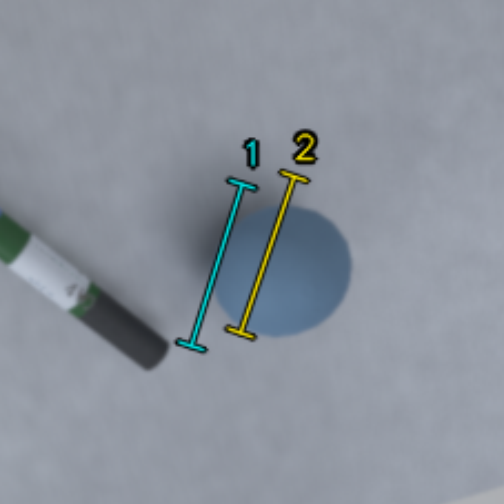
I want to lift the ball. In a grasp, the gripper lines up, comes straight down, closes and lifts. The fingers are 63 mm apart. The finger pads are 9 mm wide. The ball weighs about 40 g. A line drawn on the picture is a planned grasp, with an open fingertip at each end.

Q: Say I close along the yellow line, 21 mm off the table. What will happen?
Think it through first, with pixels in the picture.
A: Open fingertips: [240, 332] and [294, 176]
Way in: clear.
The fingers overlap it by 29 mm from their tips.
Width at the pads: 49 mm
Once gripped, the pads press on it head-on.
Weight: about 40 g
Center of mass: [279, 272], 5 mm horizontally from the middle of where it's gripped
The pads can hold that.
Answer: It's held firmly, and lifts cleanly.
